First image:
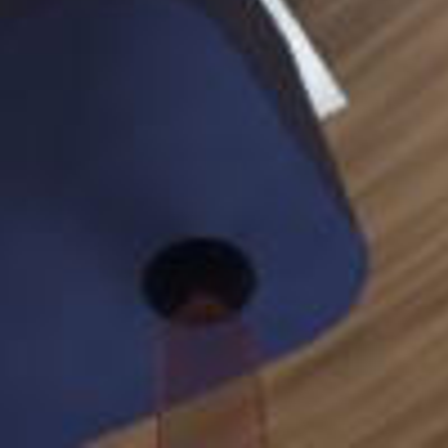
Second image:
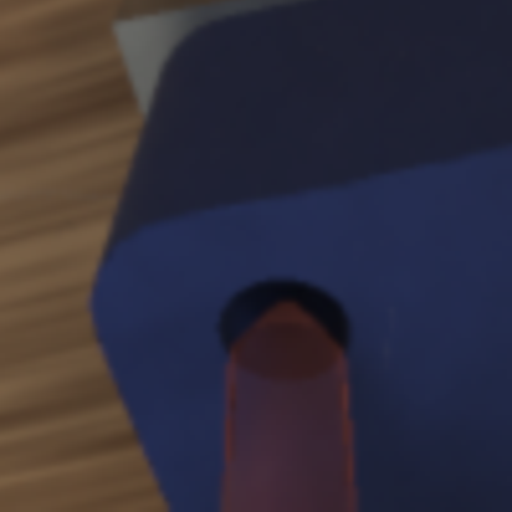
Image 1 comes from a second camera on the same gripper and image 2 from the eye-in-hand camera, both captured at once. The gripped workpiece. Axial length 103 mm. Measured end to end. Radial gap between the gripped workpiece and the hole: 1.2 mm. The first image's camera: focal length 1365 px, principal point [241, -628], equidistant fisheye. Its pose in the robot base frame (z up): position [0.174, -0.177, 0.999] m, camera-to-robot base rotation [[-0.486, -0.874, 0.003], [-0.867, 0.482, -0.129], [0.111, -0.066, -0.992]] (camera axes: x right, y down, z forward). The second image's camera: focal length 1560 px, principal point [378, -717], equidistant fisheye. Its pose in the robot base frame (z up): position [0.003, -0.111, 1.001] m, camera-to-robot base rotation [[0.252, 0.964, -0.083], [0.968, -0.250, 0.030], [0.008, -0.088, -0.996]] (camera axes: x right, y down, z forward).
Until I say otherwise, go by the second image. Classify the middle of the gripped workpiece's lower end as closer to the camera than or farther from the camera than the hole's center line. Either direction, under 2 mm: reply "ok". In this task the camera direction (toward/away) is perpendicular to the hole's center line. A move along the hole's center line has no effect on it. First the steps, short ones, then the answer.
The second image: tip at [286, 312], hole at [284, 331]
The first image: tip at [203, 301], hole at [199, 283]
Let g be the gap along the axis, d the offset away from the second image's camera, and s the offset to the right in the second image
s ≈ 0.0 mm
In the second image it looks -2.0 mm out along the axis: 0.55 g + 0.83 d = -2.0
In the first image it looks 2.2 mm out along the axis: 0.57 g - 0.82 d + 0.05 s = 2.2
Solving: g = 0.2 mm, d = -2.5 mm
Final answer: closer
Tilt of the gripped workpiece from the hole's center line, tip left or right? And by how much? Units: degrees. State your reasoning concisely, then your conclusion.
Tip at [286, 312]
20 mm back along its center line: [288, 430]
If it were straight, that would be at [276, 427]
The difference has a component of 12.1 px right
At about 11.72 px/mm, that's 12.1 / 11.72 = 1.0 mm
Its back end leans asin(1.0 / 20) = 3° that way, so its tip points left
Final answer: left, 3°
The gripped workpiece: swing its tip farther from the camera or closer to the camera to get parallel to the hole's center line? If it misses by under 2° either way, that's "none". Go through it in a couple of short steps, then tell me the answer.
If it were straight, the gripped workpiece would be seen about 33° from end-on
It's seen about 34° from end-on
Its back end leans 34 - 33 = 1° farther from the camera, so its tip points closer to the camera
Final answer: none
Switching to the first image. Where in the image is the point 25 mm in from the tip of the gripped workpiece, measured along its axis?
[212, 436]
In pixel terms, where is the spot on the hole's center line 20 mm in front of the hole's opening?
[216, 387]
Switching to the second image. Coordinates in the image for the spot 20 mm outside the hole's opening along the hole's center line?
[274, 447]
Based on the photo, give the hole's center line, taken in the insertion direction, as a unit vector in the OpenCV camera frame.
[-0.01, 0.09, 1.00]
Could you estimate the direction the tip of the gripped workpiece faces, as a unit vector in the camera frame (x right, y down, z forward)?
[-0.06, 0.07, 1.00]
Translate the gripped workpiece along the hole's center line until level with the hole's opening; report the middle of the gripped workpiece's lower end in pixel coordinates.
[286, 311]
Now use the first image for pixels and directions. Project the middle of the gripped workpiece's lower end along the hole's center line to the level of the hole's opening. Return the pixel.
[203, 300]
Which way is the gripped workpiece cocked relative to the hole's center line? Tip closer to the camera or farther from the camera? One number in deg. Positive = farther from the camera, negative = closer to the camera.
1
